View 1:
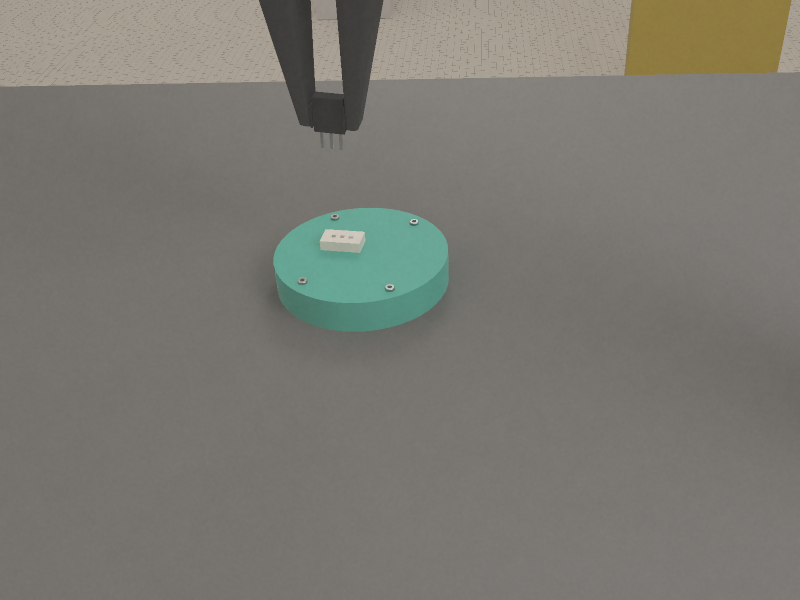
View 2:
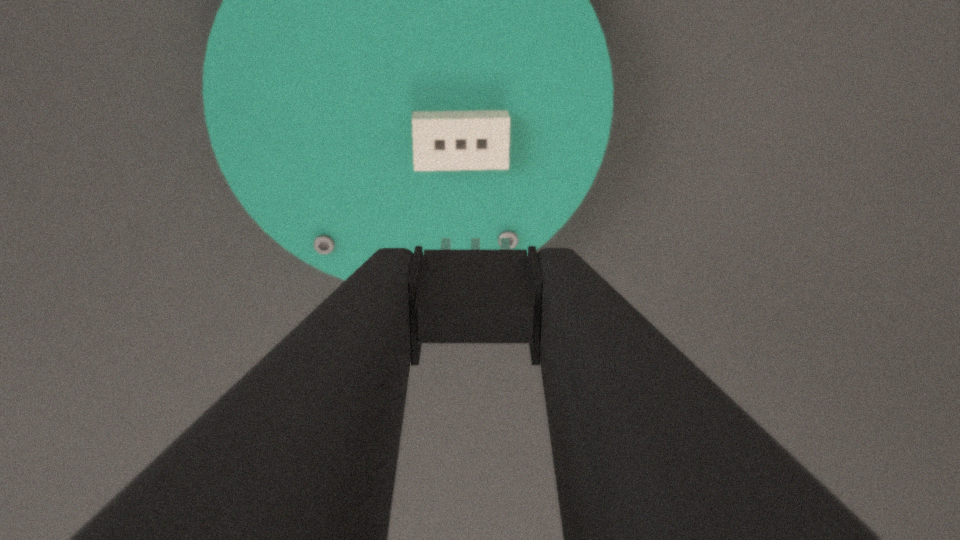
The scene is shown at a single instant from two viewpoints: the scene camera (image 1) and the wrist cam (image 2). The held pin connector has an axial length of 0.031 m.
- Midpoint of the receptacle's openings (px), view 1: (342, 236)
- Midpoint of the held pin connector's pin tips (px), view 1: (332, 148)
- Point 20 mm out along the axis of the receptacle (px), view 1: (339, 205)
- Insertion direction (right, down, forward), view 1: [0.05, 0.81, 0.58]
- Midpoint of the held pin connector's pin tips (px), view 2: (475, 241)
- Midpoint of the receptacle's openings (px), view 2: (461, 144)
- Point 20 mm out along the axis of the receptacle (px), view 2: (465, 176)
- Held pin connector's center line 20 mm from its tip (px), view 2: (475, 290)
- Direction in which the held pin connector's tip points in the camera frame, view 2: [0.00, -0.39, 0.92]
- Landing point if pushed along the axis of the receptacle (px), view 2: (460, 135)
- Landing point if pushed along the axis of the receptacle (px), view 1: (341, 238)
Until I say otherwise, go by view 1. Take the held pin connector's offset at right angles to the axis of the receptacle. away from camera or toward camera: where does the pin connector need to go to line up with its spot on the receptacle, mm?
away from camera, 2.3 mm
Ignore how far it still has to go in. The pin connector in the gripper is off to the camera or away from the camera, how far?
To the camera, 2.3 mm.
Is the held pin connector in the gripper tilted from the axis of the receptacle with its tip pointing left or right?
Left
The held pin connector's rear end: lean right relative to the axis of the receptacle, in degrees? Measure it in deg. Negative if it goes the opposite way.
1.6
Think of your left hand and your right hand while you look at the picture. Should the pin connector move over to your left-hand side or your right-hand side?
It should move over to the right-hand side.
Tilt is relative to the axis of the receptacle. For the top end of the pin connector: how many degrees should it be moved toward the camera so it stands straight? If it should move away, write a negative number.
-6.5°
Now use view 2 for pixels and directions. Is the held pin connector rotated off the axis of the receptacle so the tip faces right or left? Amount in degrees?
2.8° right
